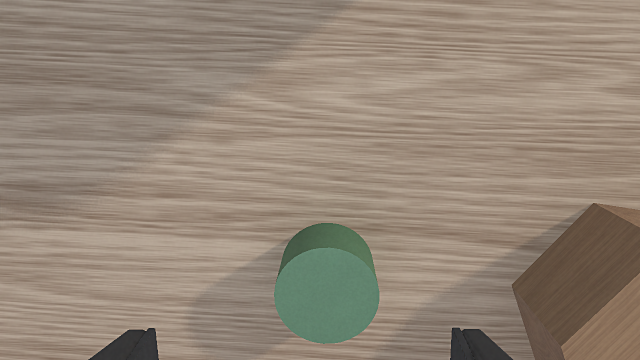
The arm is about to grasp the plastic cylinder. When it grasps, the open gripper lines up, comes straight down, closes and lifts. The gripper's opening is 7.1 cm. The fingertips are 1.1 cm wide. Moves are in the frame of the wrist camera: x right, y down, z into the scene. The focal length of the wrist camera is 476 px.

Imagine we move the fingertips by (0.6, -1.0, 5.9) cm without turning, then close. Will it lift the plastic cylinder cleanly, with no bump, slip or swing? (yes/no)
yes

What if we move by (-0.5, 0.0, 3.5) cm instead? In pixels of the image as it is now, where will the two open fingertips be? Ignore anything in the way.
(179, 308) and (404, 307)

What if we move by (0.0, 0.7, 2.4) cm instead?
(185, 342) and (427, 342)
